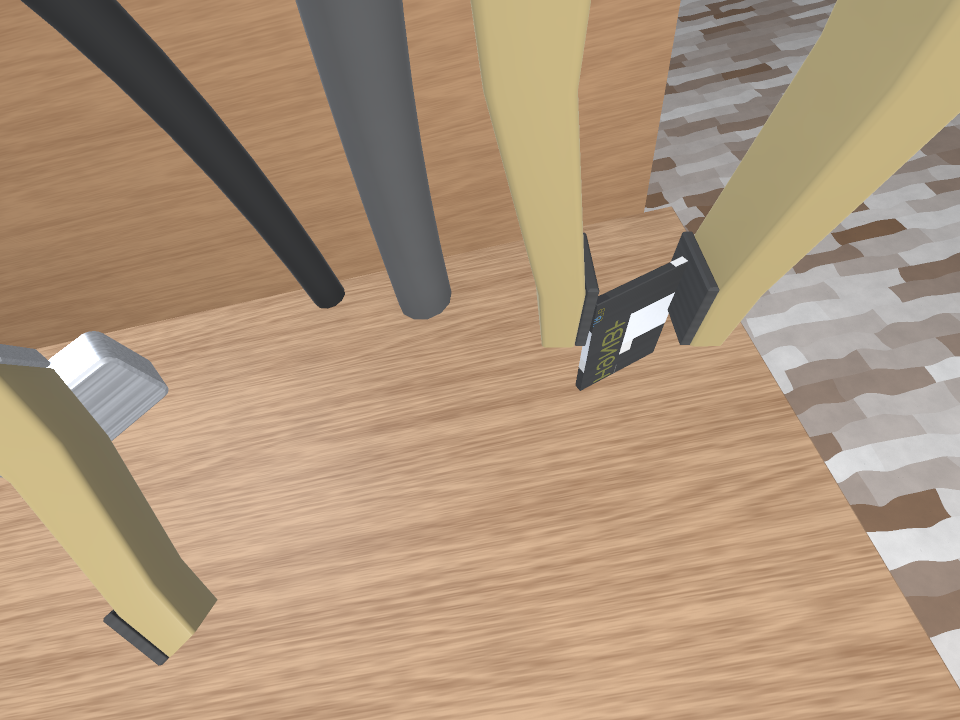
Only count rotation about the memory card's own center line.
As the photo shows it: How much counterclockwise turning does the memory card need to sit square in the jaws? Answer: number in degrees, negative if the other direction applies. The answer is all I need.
-29
